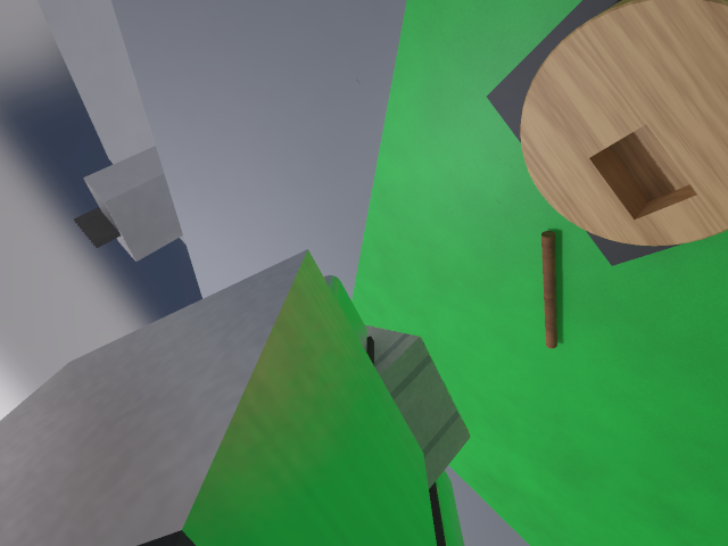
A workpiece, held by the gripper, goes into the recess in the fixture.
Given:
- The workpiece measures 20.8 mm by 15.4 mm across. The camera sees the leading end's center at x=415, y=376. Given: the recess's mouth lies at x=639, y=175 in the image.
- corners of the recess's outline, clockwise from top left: x=588, y=158, x=646, y=124, x=697, y=194, x=634, y=219
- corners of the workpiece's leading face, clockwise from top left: x=365, y=324, x=421, y=336, x=468, y=430, x=411, y=406
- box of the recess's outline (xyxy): [588, 124, 697, 219]
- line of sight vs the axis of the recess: 30 degrees
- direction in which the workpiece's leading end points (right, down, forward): [0.70, -0.56, 0.45]
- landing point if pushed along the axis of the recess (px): x=623, y=159
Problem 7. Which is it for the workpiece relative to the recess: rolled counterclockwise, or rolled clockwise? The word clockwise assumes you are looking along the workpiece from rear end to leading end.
clockwise
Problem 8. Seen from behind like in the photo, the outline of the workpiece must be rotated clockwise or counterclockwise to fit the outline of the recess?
counterclockwise
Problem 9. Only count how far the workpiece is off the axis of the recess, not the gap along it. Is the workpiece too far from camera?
No
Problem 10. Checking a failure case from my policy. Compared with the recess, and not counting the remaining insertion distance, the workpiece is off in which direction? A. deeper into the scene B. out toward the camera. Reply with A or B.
B
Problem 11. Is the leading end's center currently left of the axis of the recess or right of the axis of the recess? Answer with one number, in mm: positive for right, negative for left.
-5.7
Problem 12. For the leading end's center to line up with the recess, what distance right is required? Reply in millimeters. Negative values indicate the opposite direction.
5.7
